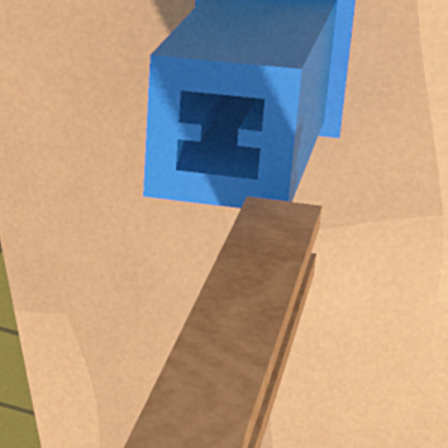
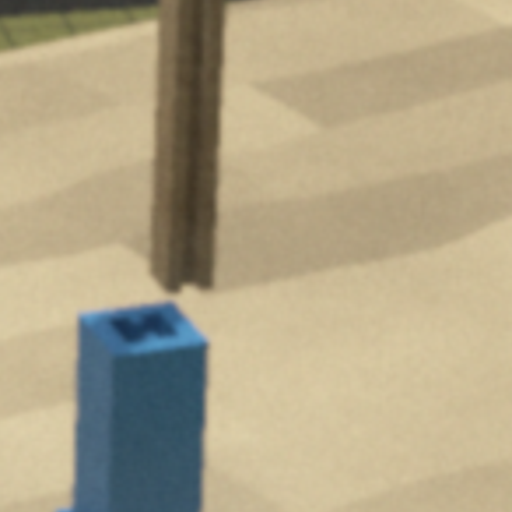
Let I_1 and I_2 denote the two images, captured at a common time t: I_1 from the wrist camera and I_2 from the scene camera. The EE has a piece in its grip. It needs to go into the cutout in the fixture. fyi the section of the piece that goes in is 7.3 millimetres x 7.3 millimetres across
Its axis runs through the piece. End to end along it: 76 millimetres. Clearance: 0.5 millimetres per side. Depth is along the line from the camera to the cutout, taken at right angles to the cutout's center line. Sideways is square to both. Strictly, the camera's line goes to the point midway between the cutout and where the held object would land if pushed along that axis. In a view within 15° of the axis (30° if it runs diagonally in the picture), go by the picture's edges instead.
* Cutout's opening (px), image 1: (219, 135)
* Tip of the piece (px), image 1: (281, 234)
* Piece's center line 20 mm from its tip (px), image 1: (247, 318)
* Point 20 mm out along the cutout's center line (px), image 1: (176, 204)
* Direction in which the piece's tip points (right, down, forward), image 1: [0.29, -0.40, 0.87]
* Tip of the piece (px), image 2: (181, 283)
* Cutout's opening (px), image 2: (143, 327)
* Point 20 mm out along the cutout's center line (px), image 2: (147, 199)
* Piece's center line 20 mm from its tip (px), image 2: (186, 156)
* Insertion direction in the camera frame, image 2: [0.00, 0.87, 0.49]
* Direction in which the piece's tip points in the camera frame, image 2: [0.00, 0.87, 0.49]
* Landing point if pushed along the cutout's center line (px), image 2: (180, 299)
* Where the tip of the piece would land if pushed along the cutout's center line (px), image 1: (284, 225)
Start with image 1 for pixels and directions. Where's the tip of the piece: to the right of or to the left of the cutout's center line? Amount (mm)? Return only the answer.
9.8 mm right
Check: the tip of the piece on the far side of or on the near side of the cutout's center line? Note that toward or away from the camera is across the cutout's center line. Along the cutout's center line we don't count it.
Far side
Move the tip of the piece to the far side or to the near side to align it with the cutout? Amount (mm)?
5.6 mm to the near side
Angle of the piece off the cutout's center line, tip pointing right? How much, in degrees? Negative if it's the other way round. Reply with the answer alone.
0
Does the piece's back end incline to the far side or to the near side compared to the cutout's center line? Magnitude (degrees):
0 degrees
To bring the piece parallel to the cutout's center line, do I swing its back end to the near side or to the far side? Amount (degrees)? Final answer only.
0 degrees
